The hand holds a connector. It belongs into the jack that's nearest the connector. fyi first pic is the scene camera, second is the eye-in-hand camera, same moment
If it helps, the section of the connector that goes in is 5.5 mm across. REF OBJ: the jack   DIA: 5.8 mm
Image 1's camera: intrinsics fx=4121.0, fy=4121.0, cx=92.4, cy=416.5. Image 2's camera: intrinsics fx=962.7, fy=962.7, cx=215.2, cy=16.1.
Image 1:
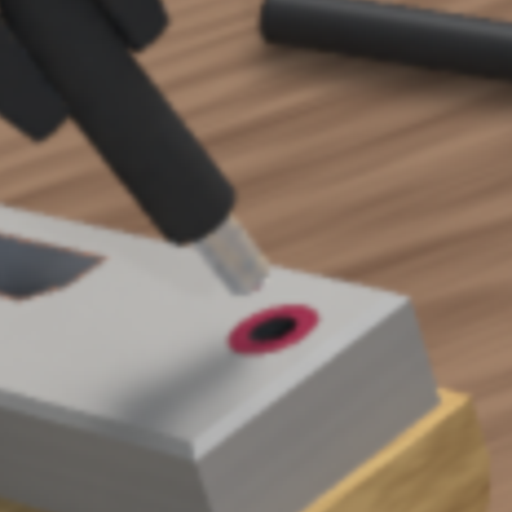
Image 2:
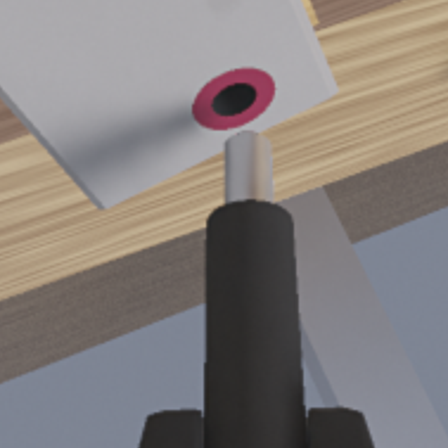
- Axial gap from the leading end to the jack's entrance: 6.5 mm
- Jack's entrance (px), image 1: (273, 329)
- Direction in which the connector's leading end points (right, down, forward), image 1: [0.54, 0.65, 0.54]
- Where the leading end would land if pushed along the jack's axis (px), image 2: (229, 101)

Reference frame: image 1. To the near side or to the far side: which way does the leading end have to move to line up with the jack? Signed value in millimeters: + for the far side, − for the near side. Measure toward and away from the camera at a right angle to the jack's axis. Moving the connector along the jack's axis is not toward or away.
0.2
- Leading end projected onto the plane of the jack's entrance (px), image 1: (268, 332)

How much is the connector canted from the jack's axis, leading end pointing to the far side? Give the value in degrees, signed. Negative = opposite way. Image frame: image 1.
7.8

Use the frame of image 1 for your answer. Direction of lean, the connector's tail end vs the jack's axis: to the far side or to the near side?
Near side
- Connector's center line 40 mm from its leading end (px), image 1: (54, 26)
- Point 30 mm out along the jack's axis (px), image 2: (332, 317)

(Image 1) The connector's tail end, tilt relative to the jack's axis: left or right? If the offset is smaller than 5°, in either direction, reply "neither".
Left
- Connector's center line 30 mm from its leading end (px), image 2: (254, 400)
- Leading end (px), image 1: (252, 282)
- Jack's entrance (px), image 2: (234, 99)
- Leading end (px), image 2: (247, 141)
